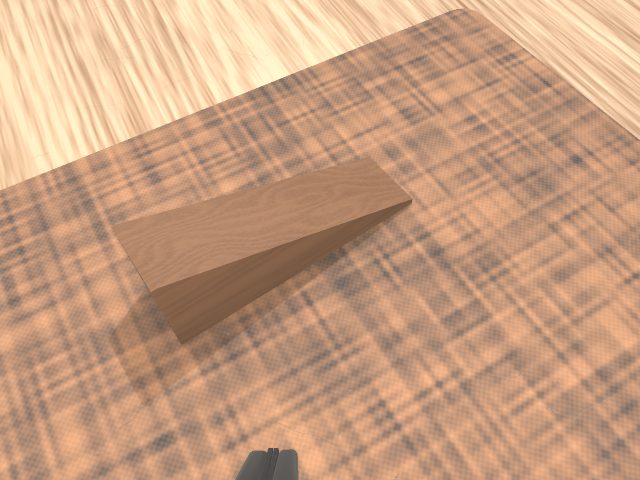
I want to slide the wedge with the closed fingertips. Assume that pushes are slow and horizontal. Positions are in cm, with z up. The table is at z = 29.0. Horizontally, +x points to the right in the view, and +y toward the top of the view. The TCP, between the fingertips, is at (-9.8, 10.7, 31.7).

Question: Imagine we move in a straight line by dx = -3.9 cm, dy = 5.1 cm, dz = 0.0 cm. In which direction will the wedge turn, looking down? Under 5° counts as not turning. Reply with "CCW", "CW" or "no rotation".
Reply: CW
